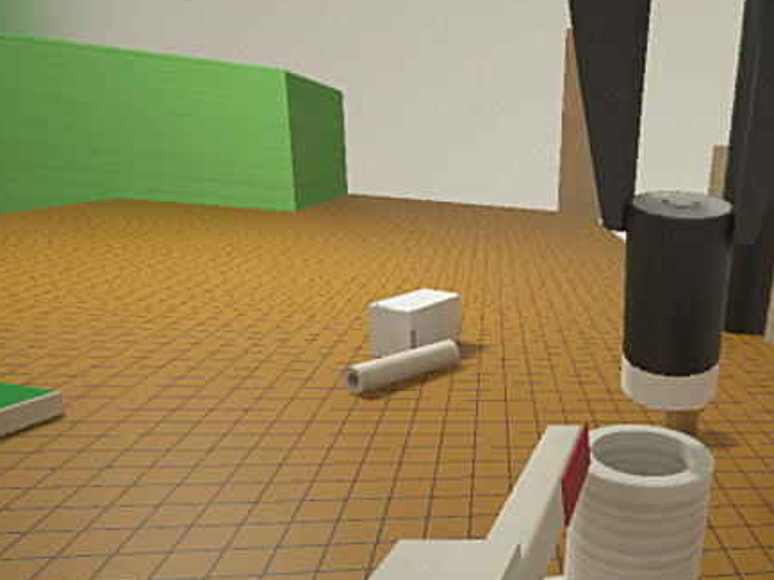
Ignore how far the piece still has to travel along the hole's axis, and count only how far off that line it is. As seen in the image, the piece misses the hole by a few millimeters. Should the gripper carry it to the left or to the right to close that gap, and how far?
To the left, 4.8 mm

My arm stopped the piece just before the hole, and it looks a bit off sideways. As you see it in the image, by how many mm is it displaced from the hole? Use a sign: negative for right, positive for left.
-4.8 mm

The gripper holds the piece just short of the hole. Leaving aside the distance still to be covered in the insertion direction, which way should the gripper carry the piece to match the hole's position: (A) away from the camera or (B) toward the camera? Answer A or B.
B

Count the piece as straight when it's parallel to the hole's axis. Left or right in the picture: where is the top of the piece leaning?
Left

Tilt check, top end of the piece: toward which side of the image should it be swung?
Right

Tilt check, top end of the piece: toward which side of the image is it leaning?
Left

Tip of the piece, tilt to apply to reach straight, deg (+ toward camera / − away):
11°

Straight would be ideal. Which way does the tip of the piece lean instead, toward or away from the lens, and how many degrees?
Away from the lens, 11°

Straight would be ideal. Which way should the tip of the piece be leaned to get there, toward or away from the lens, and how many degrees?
Toward the lens, 11°
